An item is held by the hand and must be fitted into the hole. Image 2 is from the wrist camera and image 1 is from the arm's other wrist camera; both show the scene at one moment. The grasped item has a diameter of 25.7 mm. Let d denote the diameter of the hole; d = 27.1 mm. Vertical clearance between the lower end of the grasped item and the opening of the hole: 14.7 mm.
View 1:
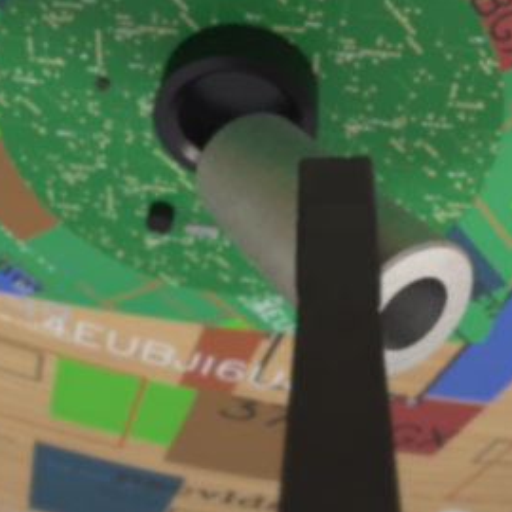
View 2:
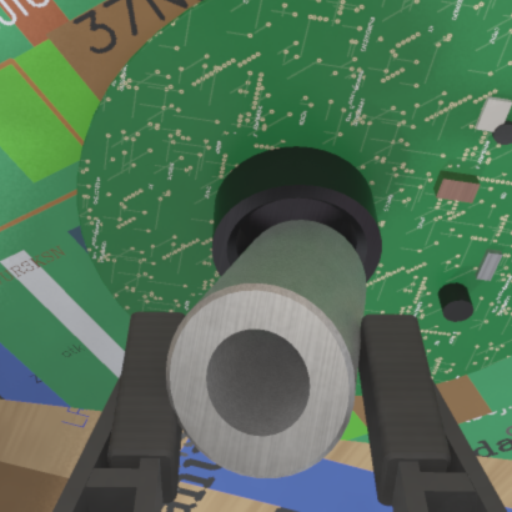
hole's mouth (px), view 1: (234, 125)
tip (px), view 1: (252, 169)
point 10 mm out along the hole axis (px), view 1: (229, 155)
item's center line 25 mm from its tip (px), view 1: (313, 226)
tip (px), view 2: (302, 283)
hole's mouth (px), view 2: (296, 251)
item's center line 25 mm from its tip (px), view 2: (286, 318)
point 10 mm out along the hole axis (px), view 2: (299, 285)
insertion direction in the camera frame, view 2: [0.01, -0.51, 0.86]
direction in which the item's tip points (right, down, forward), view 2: [0.19, 0.04, 0.98]
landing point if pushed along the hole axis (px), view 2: (298, 233)
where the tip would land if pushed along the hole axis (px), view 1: (257, 125)
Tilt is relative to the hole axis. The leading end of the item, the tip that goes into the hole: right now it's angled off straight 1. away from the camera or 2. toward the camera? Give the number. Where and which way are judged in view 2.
1
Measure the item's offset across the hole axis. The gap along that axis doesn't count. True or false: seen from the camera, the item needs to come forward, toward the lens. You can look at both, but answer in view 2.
False
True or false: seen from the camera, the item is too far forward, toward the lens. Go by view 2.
True
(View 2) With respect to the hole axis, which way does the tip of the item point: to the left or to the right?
right
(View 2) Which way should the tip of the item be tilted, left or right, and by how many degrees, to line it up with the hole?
Left, 7 degrees
